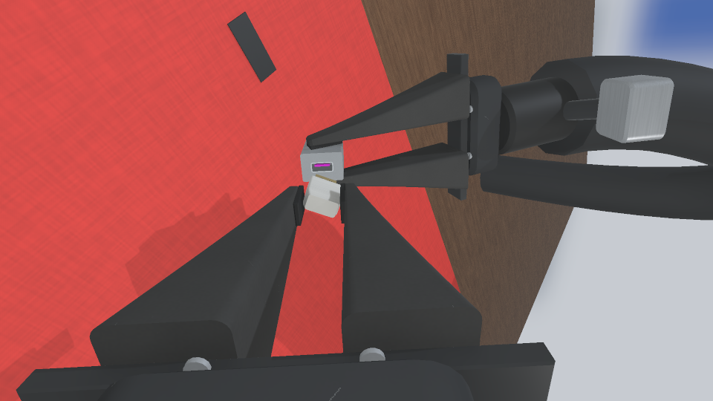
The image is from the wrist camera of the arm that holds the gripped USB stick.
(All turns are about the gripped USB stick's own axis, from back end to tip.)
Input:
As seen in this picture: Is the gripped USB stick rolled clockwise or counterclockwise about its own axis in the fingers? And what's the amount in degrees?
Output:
clockwise, 22.9°

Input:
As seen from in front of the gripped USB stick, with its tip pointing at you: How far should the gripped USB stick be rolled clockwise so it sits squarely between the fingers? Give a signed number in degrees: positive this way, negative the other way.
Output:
22.9
